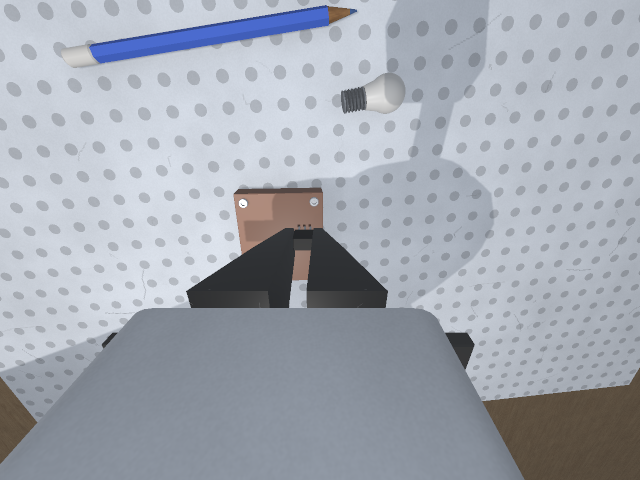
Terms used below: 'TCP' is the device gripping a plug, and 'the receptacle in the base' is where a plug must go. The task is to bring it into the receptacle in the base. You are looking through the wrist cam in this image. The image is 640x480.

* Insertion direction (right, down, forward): [-0.07, -0.41, 0.91]
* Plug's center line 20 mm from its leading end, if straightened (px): [305, 242]
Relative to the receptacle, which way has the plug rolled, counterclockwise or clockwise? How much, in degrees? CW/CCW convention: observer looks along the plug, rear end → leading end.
0°
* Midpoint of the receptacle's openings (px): [304, 228]
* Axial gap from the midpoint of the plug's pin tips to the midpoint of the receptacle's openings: 4.1 mm
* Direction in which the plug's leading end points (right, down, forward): [0.00, -0.46, 0.89]
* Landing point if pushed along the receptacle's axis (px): [305, 227]
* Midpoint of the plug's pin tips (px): [305, 229]
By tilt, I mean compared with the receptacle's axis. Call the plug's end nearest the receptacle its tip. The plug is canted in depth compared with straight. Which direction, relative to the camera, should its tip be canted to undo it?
Away from the camera
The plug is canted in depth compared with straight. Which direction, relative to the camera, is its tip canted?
Toward the camera
